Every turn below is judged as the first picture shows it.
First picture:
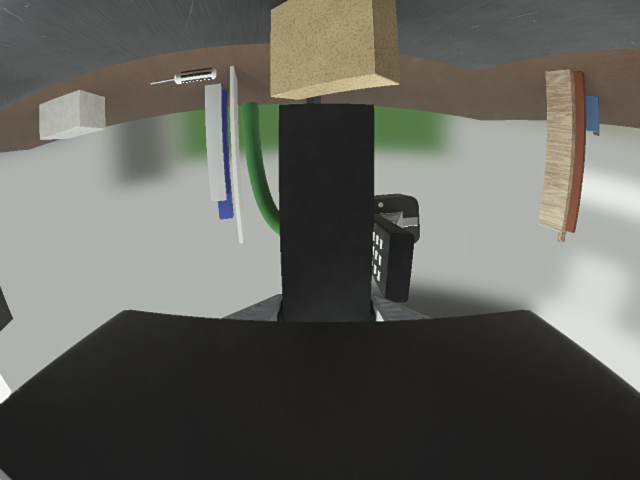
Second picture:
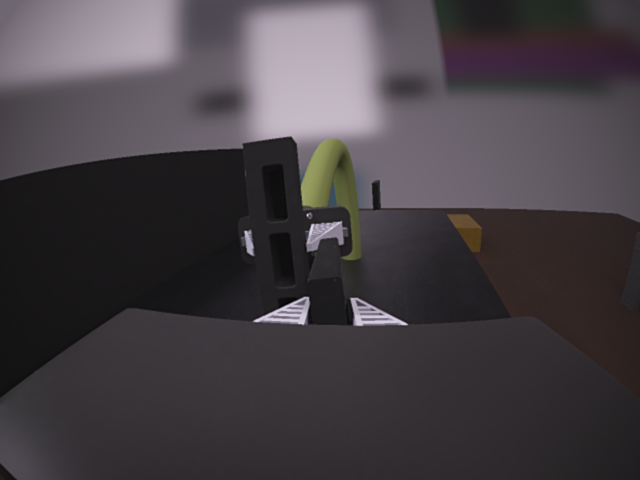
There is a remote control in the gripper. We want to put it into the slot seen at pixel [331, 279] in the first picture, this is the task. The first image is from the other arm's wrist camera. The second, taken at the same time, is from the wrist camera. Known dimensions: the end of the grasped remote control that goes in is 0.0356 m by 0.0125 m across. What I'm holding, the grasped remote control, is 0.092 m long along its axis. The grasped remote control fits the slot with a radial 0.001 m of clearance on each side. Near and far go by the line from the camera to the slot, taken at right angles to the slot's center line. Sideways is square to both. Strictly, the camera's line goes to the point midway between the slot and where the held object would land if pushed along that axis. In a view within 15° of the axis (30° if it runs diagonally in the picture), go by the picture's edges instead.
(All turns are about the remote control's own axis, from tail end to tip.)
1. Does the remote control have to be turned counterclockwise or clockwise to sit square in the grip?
Counterclockwise
